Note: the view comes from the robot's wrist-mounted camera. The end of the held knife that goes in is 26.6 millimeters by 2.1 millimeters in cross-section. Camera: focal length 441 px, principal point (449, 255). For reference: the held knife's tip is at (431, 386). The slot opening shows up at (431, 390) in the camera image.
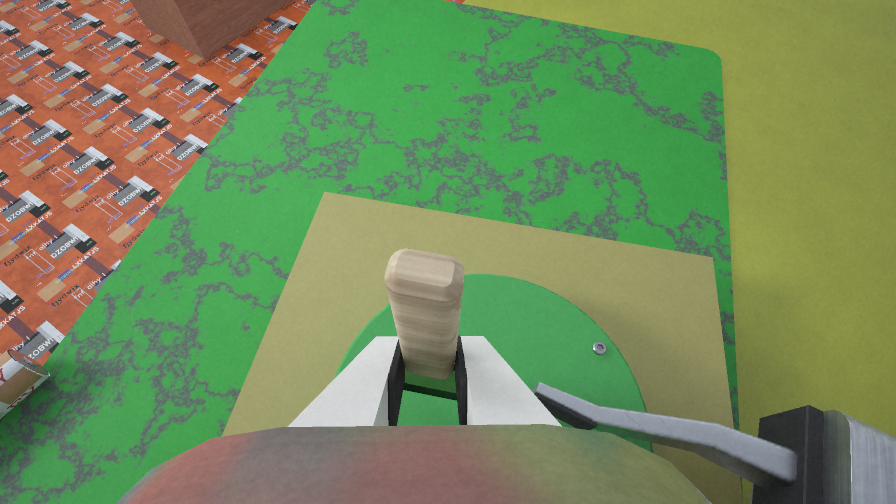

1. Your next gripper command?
It's lined up and straight, so guide it straight in.
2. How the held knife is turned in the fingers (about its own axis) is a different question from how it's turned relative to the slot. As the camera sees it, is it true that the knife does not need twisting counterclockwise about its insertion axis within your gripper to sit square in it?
No
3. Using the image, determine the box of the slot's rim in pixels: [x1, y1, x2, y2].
[394, 379, 468, 402]
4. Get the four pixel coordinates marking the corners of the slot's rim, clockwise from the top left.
(397, 379), (468, 393), (467, 402), (394, 388)
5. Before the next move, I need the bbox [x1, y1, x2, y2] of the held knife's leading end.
[407, 380, 455, 392]
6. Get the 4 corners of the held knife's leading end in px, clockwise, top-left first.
(408, 380), (455, 390), (454, 392), (407, 383)
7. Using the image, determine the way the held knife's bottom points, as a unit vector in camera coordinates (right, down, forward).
[-0.02, 0.50, 0.87]
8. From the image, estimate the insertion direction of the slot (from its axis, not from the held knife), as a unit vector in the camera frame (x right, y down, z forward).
[-0.02, 0.50, 0.87]
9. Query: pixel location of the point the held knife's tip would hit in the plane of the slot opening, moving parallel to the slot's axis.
(431, 392)
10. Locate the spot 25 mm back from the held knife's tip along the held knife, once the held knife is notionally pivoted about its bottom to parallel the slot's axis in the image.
(430, 367)
